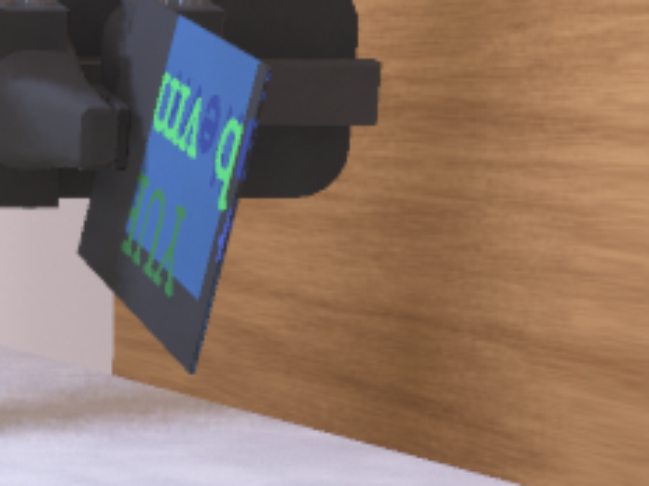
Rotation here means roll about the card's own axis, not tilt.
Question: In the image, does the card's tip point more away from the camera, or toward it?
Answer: Toward
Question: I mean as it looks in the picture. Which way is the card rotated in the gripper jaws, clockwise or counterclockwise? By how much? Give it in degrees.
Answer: Clockwise, 11°
